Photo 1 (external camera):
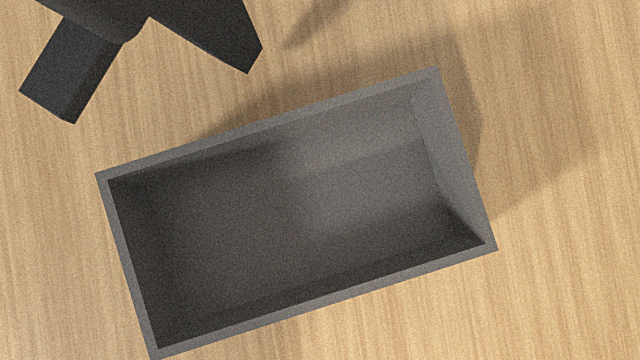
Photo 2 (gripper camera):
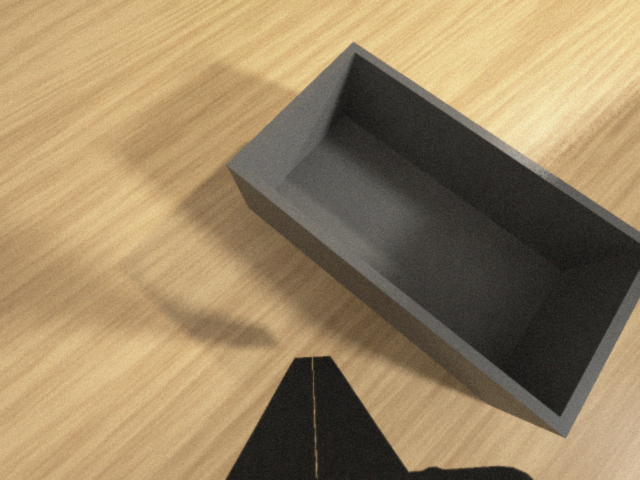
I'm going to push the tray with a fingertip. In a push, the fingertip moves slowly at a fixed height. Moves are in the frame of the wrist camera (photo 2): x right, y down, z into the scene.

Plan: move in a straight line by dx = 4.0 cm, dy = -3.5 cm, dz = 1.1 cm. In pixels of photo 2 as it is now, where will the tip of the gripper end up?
[406, 273]

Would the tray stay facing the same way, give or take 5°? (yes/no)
no

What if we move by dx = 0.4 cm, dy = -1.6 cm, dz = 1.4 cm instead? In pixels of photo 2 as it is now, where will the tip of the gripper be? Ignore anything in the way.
[322, 314]
